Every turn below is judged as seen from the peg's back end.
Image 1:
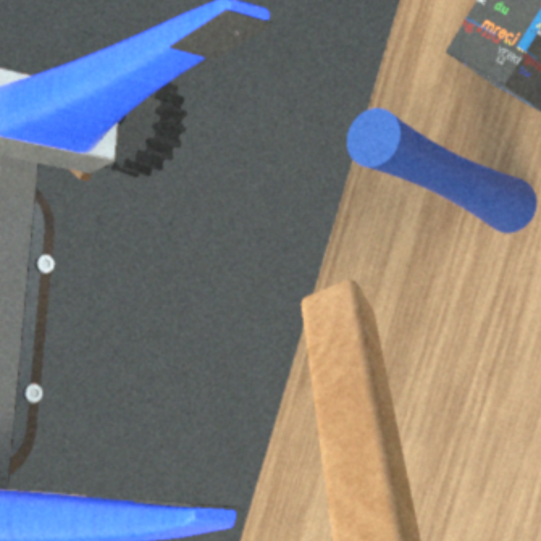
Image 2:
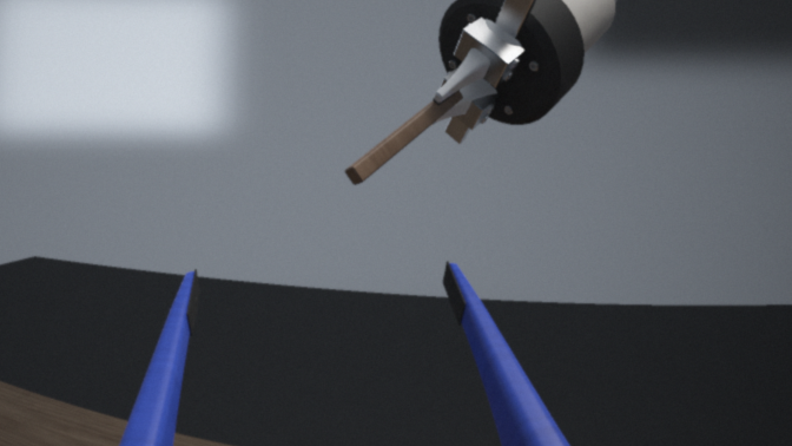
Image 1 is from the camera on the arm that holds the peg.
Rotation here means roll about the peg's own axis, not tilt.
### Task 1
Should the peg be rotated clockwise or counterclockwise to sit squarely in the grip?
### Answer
clockwise
